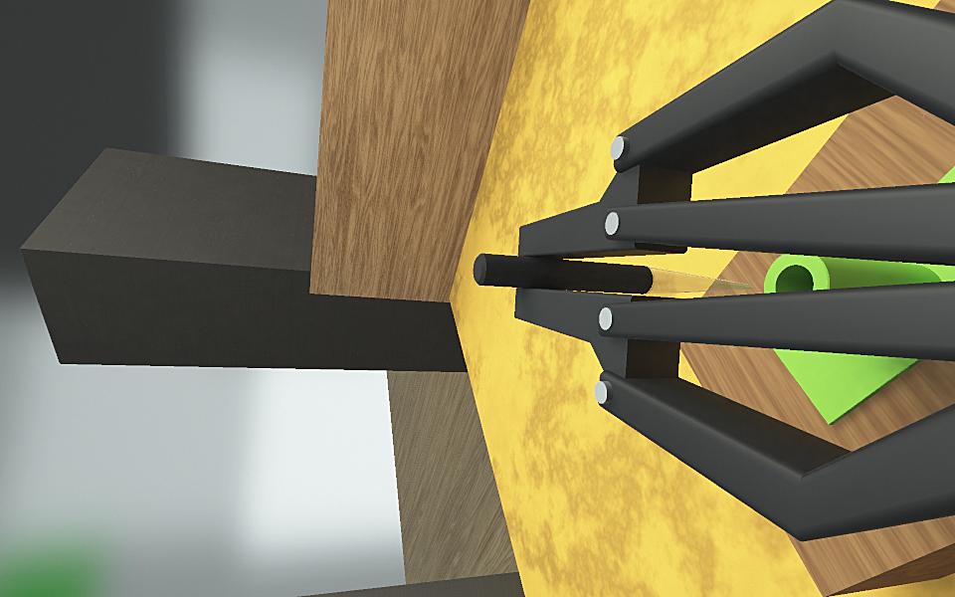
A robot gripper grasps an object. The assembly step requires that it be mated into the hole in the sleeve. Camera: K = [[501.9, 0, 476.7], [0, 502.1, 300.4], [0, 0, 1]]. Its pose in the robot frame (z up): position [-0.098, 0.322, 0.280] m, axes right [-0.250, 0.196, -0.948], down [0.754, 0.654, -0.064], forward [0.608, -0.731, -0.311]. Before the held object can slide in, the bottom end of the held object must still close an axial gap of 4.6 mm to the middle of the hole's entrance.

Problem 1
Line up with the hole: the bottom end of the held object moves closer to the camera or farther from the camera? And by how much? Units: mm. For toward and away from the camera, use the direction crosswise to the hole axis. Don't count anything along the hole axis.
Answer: Closer, 13.4 mm

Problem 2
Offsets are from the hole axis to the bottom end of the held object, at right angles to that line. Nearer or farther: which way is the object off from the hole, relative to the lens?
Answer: Farther

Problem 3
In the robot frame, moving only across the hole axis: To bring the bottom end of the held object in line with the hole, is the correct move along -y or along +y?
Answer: +y

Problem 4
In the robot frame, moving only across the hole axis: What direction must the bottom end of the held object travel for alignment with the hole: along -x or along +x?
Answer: -x

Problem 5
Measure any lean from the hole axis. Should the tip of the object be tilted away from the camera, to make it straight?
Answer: No

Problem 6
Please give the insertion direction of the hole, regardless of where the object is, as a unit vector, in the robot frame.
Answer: [0.00, 0.00, -1.00]

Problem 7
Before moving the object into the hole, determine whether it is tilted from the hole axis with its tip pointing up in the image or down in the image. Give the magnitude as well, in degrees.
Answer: Up, 1°

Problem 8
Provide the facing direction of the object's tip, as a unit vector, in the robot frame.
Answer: [0.00, -0.04, -1.00]

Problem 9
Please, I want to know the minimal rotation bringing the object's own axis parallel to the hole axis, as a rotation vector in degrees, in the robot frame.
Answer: [2, 0, 0]

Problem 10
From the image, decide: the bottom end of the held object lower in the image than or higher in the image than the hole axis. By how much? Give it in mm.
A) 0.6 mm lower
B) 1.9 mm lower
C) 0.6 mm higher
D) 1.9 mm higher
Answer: B

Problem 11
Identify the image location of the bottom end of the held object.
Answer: [749, 287]

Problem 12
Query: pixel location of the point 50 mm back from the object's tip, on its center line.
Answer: [630, 279]

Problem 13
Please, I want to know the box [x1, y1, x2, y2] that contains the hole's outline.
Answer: [775, 264, 813, 306]

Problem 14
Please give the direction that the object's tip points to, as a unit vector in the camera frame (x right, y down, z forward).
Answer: [0.94, 0.04, 0.34]

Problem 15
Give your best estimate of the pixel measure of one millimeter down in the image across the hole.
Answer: 3.0

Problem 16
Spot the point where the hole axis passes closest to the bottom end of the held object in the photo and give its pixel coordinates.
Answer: [783, 284]

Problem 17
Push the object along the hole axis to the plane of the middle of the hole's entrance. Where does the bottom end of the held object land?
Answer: [758, 288]
